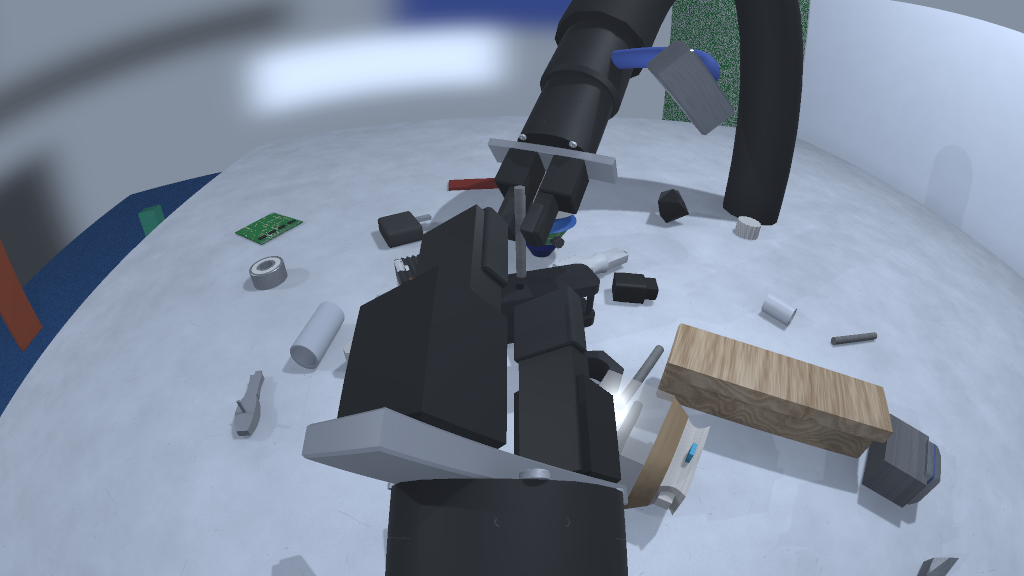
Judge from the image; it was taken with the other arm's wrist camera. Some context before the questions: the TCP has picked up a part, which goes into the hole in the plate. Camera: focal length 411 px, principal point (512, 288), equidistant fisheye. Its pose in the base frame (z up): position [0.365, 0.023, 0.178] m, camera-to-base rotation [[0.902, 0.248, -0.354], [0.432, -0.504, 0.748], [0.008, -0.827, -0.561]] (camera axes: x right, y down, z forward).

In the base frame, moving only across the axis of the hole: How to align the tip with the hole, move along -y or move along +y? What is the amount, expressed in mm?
-y, 7.0 mm

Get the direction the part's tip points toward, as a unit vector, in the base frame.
[0.04, -0.01, -1.00]

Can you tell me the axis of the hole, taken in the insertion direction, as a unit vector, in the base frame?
[0.00, 0.00, -1.00]

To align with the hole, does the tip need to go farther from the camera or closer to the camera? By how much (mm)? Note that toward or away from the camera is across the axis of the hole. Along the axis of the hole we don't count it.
closer, 7.3 mm

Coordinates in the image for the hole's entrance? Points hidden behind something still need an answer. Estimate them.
(519, 286)

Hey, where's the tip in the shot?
(521, 275)

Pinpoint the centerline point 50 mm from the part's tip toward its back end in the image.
(519, 201)

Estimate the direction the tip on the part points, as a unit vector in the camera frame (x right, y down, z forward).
[0.03, 0.84, 0.54]

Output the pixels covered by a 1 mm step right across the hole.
1.6

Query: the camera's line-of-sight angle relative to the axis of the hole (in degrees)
56°

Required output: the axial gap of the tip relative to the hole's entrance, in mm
4.0 mm

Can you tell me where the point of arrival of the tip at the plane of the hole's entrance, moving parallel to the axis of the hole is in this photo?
(521, 280)

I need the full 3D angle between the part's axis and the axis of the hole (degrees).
2°
